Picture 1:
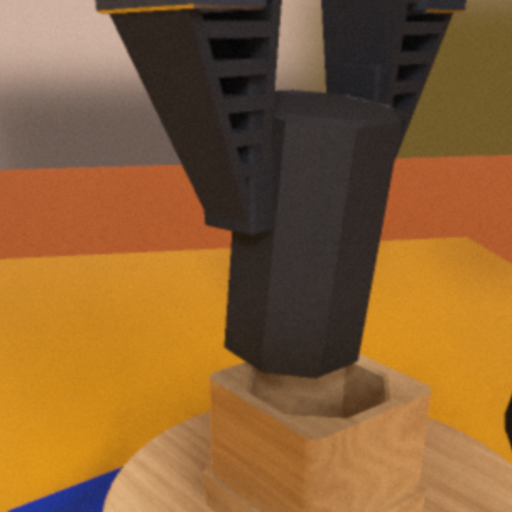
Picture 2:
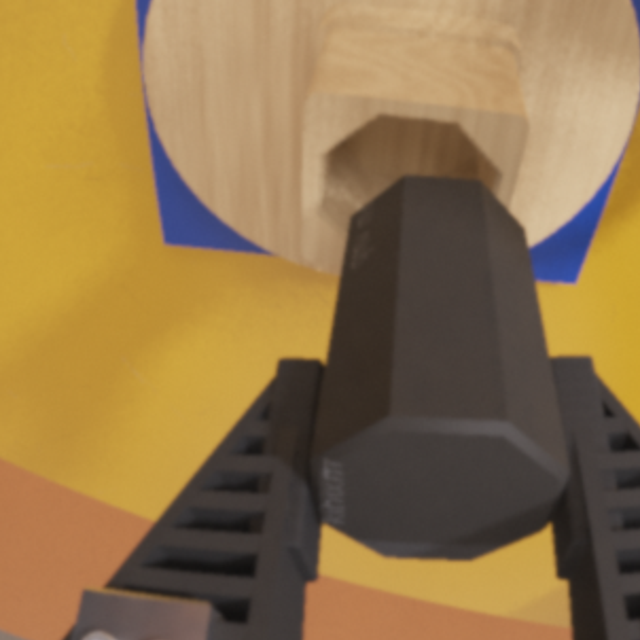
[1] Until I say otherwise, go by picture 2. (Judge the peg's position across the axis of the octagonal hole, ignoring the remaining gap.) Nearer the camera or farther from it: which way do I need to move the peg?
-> Nearer the camera.
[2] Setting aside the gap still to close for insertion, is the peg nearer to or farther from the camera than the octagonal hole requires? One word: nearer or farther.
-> farther
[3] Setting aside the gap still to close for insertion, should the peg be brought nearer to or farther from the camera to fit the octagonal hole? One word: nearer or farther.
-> nearer
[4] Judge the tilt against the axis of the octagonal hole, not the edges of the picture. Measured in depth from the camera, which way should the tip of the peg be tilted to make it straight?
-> Toward the camera
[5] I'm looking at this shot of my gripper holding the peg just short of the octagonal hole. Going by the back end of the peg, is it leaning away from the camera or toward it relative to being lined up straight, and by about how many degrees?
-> Toward the camera, 6°
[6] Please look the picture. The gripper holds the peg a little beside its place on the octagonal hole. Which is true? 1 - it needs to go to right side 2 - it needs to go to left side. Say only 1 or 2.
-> 2
